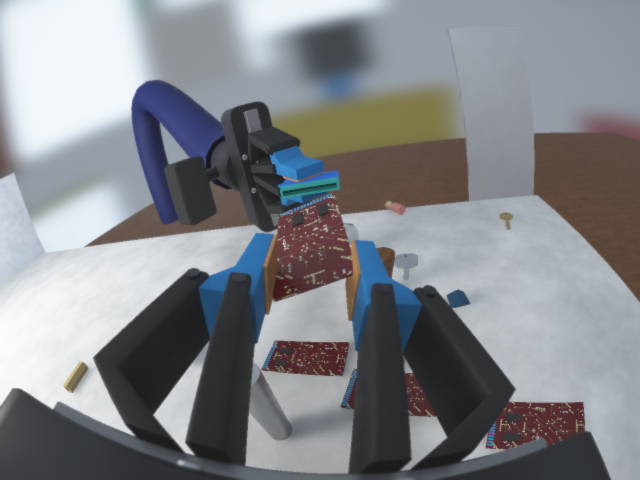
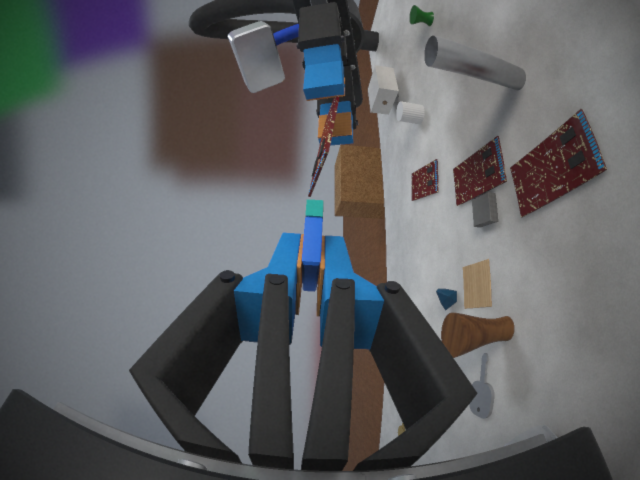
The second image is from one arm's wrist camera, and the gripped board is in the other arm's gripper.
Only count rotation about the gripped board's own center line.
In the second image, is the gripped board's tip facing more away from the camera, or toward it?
toward
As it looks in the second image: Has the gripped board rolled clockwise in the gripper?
yes
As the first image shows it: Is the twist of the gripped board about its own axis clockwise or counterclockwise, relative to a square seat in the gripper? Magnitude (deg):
counterclockwise, 26°
